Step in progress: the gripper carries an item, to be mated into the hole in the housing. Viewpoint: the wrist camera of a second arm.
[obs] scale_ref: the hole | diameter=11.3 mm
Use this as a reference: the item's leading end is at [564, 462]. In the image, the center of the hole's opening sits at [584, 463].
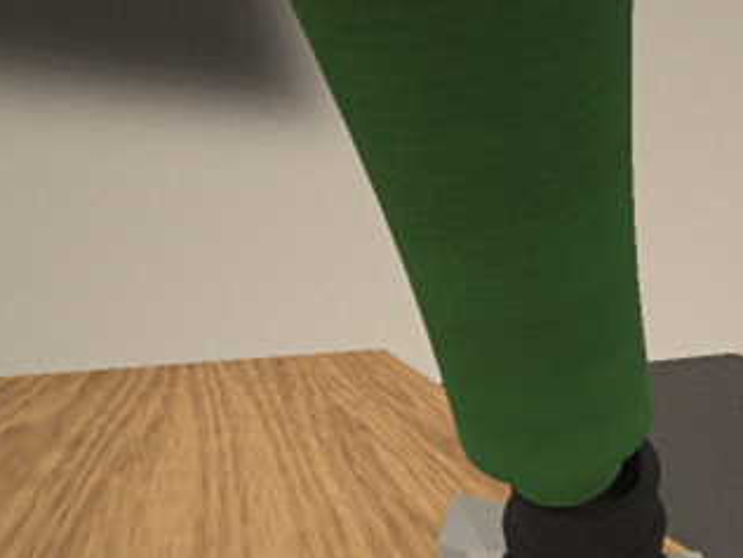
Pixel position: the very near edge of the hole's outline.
[585, 507]
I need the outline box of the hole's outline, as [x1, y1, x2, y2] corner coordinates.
[525, 423, 643, 507]
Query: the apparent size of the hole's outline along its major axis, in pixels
117 px
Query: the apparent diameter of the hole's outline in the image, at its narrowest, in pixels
84 px
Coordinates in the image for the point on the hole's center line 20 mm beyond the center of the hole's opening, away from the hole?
[585, 247]
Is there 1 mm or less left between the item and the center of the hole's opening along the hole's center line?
Yes
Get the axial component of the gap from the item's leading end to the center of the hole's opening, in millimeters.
0.8 mm
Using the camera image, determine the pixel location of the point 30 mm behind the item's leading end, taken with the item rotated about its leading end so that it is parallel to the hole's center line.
[548, 32]
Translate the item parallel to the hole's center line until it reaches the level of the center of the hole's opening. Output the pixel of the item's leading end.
[564, 468]
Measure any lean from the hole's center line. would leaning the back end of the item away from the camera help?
yes
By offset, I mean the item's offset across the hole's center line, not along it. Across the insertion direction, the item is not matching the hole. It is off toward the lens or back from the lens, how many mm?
Toward the lens, 0.7 mm.
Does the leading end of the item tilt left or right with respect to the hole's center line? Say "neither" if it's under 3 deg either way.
Right
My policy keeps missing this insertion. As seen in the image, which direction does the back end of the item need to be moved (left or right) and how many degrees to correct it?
Right, 7 degrees
